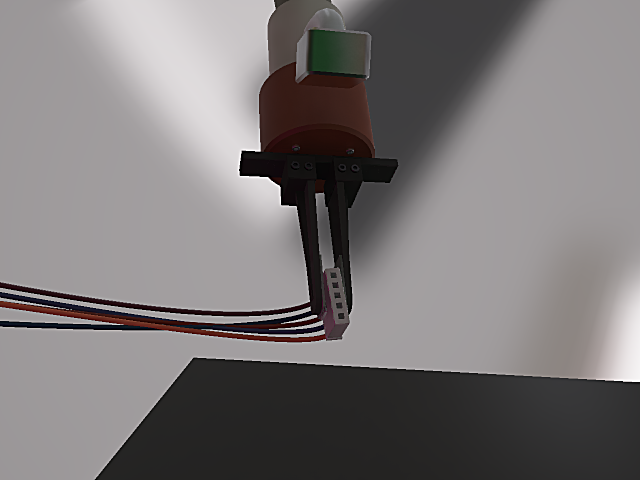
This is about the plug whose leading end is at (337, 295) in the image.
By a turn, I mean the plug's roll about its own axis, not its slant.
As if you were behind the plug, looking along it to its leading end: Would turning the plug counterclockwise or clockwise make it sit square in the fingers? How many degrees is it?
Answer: counterclockwise, 5°
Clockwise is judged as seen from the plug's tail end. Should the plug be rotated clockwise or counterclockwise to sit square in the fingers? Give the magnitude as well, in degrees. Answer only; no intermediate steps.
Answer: counterclockwise, 5°
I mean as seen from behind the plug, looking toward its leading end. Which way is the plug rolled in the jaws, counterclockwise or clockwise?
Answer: clockwise
